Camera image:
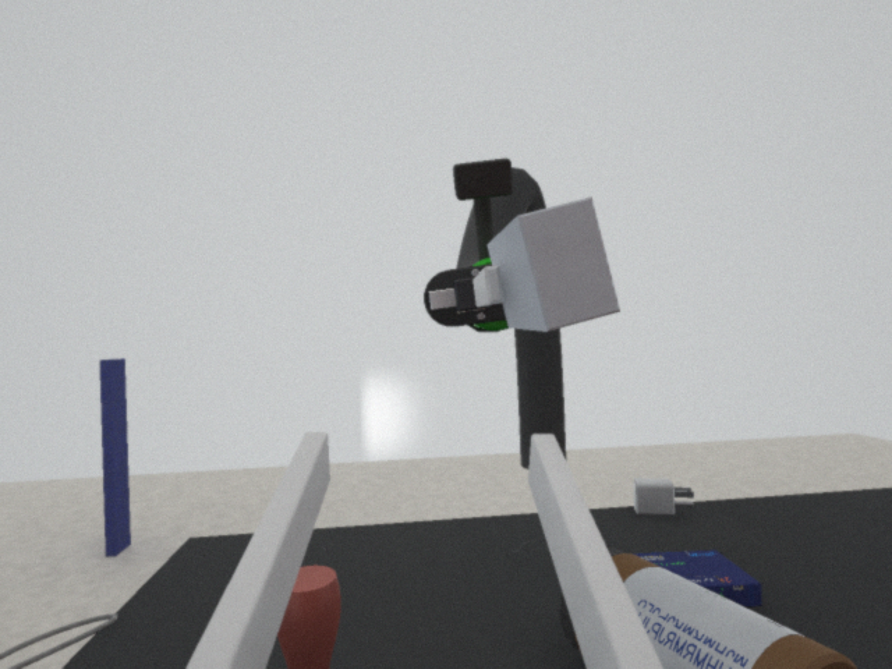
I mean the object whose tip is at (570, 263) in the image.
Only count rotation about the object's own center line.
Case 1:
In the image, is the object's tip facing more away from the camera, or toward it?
Toward
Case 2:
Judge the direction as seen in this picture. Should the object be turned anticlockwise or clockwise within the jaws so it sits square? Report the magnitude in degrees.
7° clockwise
